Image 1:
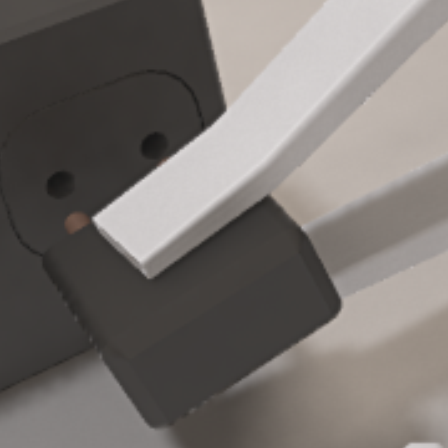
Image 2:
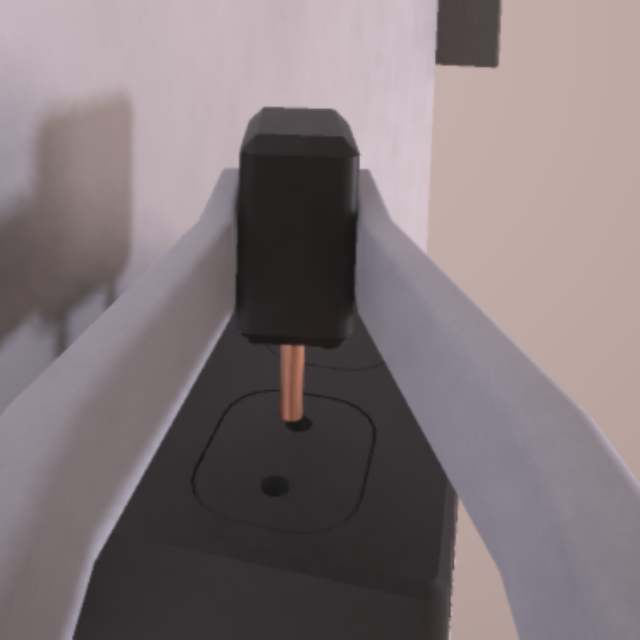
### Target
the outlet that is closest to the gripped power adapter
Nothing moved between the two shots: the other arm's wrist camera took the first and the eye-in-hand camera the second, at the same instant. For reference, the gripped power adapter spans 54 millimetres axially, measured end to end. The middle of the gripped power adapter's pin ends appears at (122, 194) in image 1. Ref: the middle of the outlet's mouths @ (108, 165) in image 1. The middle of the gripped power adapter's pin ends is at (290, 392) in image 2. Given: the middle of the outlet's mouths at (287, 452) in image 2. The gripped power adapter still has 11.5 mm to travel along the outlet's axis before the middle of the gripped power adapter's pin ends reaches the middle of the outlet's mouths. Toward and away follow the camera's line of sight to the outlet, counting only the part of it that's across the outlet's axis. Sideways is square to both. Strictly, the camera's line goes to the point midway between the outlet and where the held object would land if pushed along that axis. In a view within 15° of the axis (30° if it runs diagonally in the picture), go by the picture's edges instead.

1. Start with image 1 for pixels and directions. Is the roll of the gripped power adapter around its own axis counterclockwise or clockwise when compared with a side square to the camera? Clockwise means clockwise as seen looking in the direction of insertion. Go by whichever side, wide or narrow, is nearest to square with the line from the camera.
clockwise
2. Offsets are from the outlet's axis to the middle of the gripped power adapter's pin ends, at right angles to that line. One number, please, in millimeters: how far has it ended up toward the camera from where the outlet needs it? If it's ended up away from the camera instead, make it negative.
+1.2 mm
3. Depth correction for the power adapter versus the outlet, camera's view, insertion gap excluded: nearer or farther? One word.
farther
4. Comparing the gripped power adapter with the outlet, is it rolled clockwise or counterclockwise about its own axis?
counterclockwise
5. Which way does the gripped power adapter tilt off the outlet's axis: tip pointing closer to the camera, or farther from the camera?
farther
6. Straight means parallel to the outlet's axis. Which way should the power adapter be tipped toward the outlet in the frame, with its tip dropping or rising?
dropping
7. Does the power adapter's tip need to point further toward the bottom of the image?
Yes
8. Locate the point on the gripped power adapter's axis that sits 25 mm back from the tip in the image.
(170, 255)
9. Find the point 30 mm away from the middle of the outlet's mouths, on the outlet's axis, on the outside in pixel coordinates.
(182, 228)
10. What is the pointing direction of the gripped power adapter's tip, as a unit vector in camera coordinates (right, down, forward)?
[-0.56, -0.43, 0.71]
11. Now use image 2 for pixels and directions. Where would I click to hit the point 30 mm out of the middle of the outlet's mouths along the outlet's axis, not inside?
(287, 311)
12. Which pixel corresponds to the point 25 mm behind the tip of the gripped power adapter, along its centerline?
(294, 268)
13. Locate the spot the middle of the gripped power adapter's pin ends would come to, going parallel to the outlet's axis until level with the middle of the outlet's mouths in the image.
(290, 444)
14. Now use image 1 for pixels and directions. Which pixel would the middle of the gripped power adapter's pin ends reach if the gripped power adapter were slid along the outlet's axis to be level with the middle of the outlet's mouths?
(95, 170)
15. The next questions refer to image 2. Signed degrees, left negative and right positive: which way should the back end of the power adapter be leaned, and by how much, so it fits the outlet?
-2°
